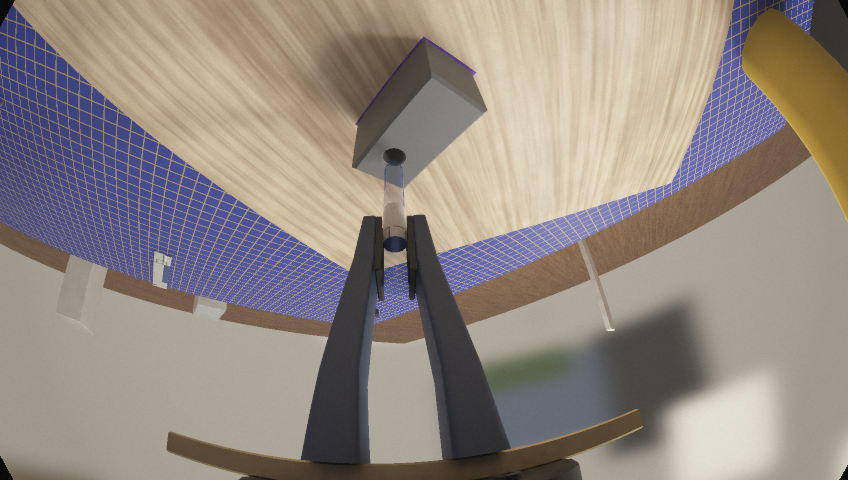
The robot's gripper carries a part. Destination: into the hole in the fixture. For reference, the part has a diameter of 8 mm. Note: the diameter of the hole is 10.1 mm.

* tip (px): (393, 161)
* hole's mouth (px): (393, 157)
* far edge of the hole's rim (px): (393, 165)
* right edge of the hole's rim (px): (404, 157)
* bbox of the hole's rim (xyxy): [382, 149, 404, 165]
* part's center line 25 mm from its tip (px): (394, 195)
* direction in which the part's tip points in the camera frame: [-0.09, -0.73, 0.67]
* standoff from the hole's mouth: 2 mm
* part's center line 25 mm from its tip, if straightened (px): (393, 204)
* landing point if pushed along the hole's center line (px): (393, 158)
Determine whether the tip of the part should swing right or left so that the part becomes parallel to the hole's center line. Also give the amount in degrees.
0.1 degrees right
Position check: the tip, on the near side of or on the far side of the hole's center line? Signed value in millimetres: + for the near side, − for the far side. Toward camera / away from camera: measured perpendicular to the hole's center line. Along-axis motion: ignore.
-1
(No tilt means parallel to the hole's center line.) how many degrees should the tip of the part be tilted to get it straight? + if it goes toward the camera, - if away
+11.2°
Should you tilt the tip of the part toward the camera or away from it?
toward
